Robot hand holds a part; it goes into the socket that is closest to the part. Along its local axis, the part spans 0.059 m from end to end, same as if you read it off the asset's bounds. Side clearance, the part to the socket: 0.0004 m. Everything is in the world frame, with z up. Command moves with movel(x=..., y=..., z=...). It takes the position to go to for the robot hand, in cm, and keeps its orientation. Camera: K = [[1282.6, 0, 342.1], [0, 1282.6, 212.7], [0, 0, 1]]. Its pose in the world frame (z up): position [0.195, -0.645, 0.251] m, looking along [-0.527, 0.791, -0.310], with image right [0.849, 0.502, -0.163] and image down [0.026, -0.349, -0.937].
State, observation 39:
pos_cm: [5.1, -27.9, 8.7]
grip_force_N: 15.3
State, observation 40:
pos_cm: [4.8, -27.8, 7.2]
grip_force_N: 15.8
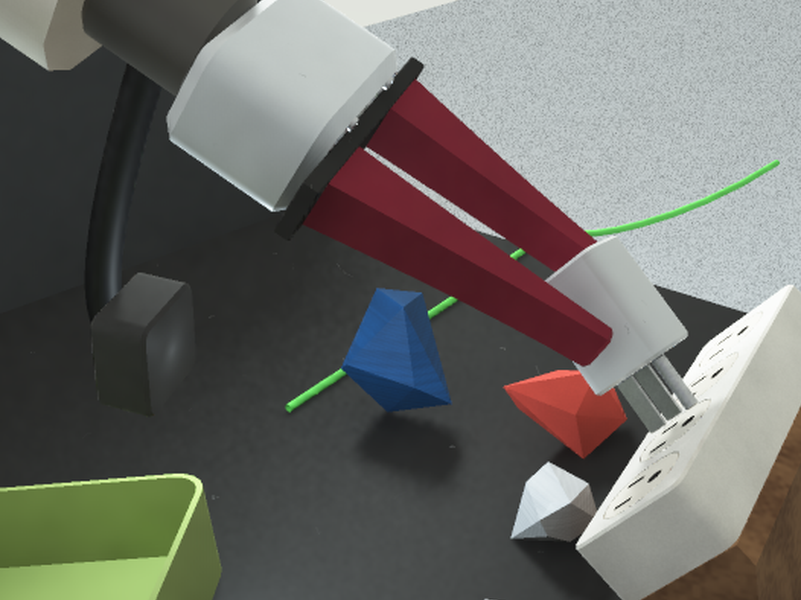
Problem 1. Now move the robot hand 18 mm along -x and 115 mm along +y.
movel(x=3.0, y=-16.3, z=7.2)

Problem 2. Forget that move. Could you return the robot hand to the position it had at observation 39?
movel(x=5.1, y=-27.9, z=8.7)
